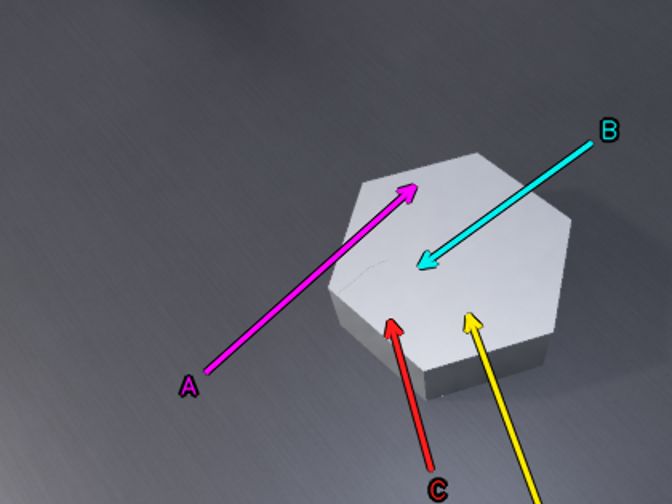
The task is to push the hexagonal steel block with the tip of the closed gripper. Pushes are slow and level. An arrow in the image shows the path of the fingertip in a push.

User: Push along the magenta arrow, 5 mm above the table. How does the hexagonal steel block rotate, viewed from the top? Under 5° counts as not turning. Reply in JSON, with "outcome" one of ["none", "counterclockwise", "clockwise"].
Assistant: {"outcome": "clockwise"}
